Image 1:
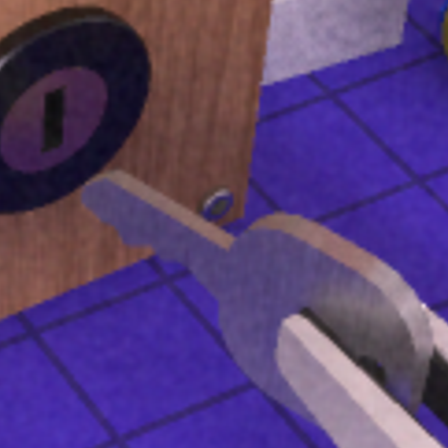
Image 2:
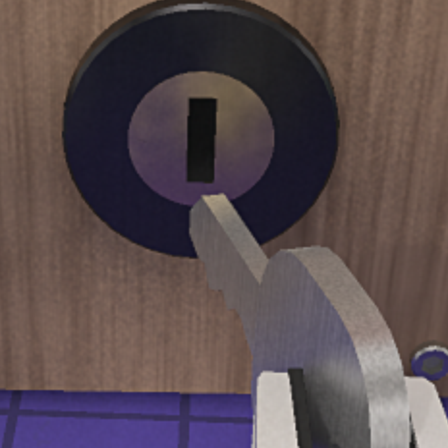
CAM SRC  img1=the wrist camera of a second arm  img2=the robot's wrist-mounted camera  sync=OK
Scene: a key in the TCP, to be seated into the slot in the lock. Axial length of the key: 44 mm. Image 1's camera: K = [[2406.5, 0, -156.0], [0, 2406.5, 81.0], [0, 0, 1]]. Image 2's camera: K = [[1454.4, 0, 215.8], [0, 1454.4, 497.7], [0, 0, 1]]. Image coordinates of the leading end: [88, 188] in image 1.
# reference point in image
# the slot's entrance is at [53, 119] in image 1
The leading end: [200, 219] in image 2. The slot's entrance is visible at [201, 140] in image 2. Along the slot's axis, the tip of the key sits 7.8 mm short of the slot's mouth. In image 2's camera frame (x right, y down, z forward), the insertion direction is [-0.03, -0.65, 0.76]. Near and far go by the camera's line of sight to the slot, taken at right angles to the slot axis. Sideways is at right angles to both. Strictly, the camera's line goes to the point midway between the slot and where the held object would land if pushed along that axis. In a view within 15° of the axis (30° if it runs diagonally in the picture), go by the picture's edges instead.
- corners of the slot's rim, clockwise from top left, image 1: [44, 93], [65, 85], [61, 145], [40, 153]
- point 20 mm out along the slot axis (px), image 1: [153, 226]
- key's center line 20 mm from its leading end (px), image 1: [231, 274]
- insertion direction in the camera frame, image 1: [-0.49, -0.57, 0.67]
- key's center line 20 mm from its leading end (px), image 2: [272, 331]
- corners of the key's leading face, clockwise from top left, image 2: [190, 209], [212, 206], [210, 230], [189, 232]
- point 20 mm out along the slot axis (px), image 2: [205, 245]
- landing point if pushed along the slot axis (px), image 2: [199, 180]
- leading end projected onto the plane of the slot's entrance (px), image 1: [51, 148]
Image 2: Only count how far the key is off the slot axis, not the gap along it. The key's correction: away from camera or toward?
Toward the camera.
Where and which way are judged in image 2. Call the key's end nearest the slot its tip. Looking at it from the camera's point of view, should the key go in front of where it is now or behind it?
front
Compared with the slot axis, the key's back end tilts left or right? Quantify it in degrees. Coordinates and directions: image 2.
17 degrees right
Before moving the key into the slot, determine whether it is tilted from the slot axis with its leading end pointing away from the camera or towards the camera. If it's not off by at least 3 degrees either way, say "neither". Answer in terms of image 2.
neither
